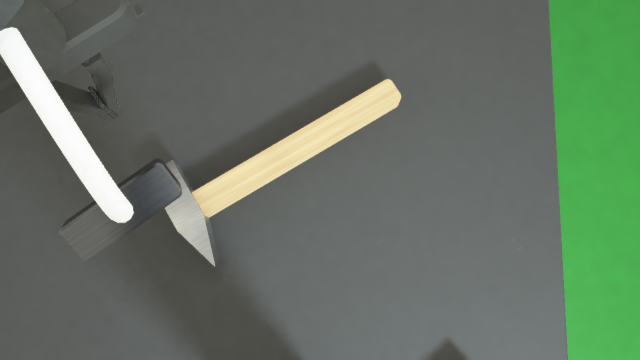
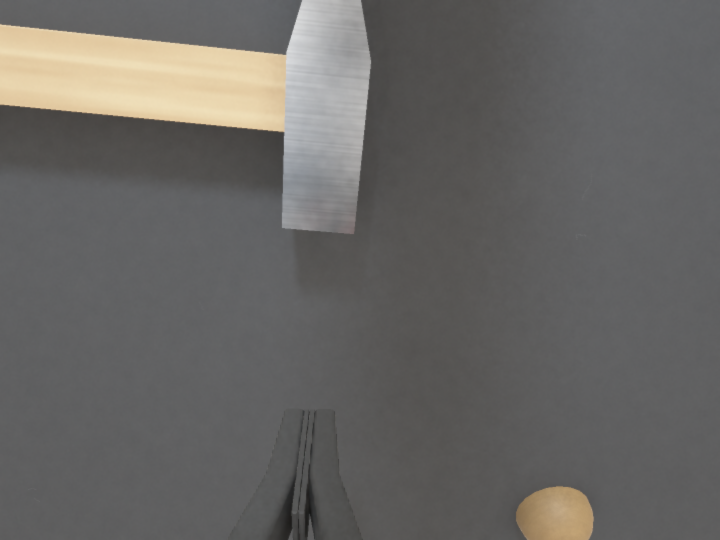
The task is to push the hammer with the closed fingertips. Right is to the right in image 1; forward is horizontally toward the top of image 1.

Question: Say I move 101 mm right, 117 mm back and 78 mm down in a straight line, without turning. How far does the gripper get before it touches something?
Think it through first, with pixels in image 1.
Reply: Path of the gripper's tip: [111, 109] to [240, 255]
Height above the table: 80 mm to 2 mm
After 118 mm, a finger hits the hammer at [203, 215].
Answer: About 118 mm
